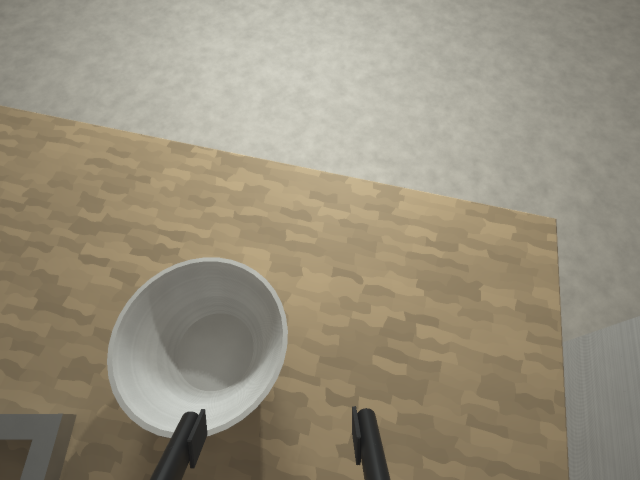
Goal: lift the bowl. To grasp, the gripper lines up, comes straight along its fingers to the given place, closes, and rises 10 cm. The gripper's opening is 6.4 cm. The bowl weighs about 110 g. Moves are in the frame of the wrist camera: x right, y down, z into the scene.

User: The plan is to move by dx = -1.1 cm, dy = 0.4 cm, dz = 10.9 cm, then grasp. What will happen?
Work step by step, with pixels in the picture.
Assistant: Open fingertips: (237, 353) and (324, 351)
Their height above the table: 3.8 cm
Way in: clear.
The fingers overlap it by 2.2 cm from their tips.
Width at the pads: 1.3 cm
Once gripped, the pads press on it about 20° from head-on.
Weight: about 110 g
Center of mass: (209, 346)
That's more twist than the pads can resist.
Answer: It swings in the fingers, since they grip too far from its center of mass.

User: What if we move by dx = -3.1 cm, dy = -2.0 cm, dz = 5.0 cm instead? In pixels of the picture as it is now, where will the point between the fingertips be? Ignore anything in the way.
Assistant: (235, 342)

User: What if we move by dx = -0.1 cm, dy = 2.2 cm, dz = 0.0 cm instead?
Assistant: (277, 470)

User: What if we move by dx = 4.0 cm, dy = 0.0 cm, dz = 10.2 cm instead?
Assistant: (350, 350)

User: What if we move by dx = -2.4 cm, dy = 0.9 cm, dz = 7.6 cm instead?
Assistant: (255, 376)
